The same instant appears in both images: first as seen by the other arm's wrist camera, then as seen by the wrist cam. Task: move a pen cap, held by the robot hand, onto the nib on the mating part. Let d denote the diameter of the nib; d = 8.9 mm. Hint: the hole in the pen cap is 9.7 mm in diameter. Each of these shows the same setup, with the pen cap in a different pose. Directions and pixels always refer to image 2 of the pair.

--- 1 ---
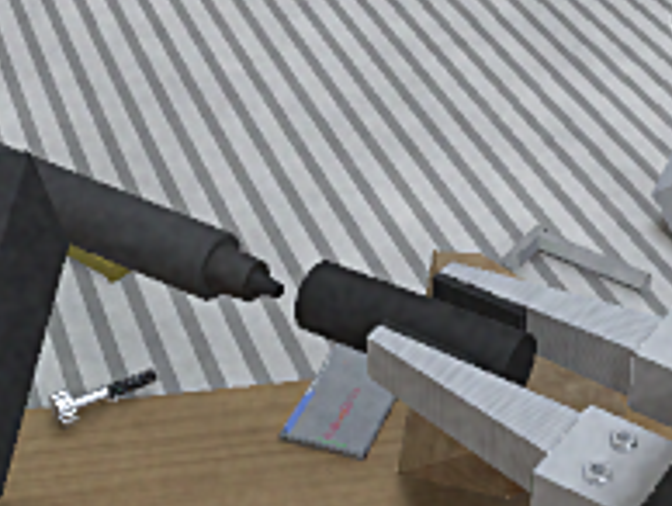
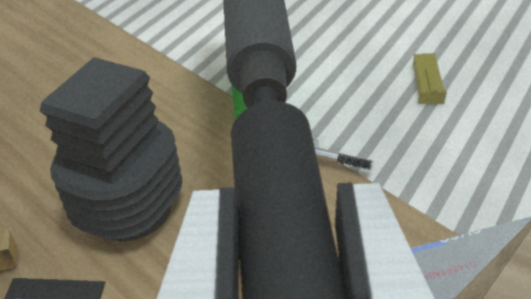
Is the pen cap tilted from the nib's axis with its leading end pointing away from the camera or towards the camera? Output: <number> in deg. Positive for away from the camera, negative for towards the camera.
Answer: 1
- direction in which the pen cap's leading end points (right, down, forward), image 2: [-0.09, -0.71, 0.70]

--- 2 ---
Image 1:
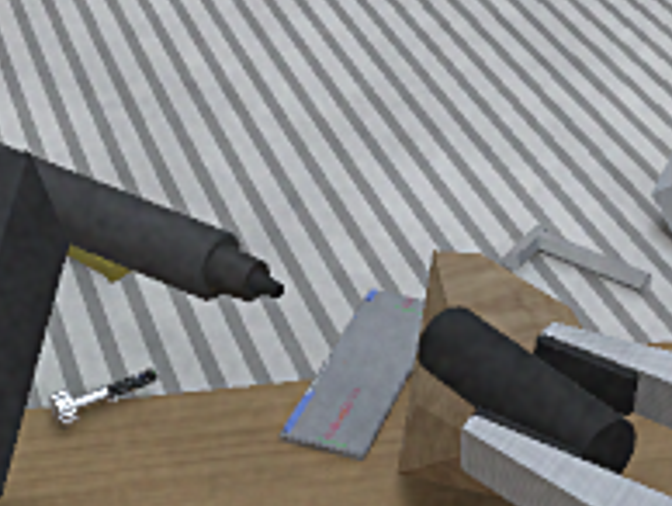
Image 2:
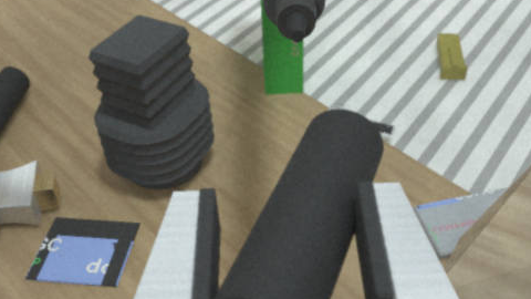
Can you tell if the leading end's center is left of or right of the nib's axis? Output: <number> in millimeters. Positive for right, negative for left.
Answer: 5.6
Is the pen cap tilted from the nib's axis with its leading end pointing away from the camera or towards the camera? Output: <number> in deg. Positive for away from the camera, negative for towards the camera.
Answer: 8
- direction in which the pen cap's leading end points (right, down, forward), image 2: [0.34, -0.62, 0.71]

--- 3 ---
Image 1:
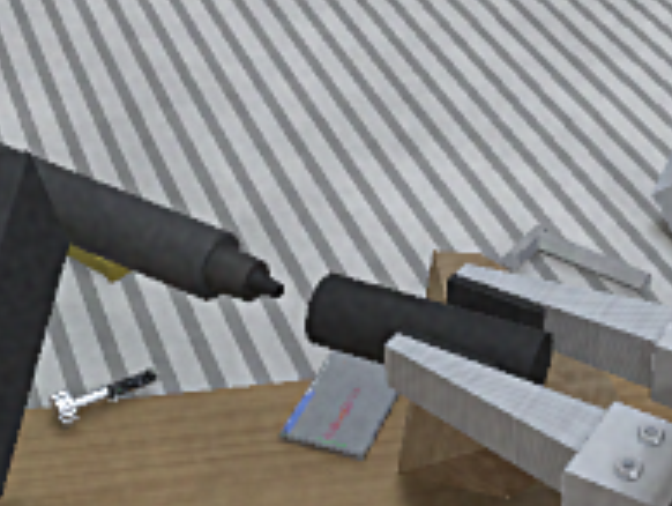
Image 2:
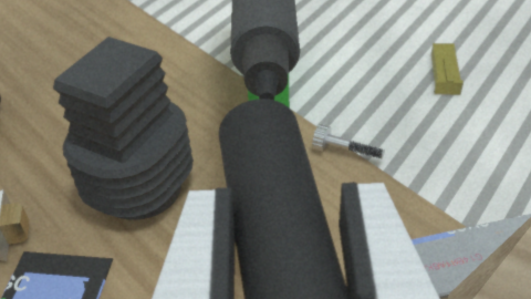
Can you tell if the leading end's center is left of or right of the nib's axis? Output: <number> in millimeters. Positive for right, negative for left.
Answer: -1.6
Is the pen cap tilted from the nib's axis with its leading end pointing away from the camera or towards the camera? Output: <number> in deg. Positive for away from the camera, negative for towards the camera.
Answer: 0
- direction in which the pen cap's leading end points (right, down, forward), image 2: [-0.16, -0.72, 0.67]

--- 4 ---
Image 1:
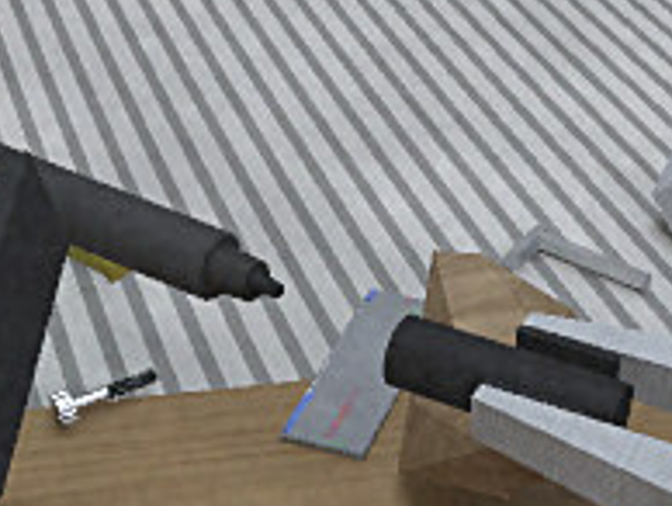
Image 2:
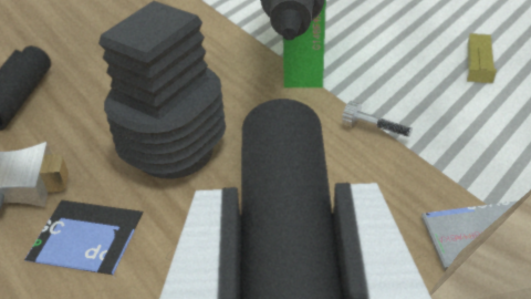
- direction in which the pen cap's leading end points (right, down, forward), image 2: [-0.02, -0.73, 0.69]
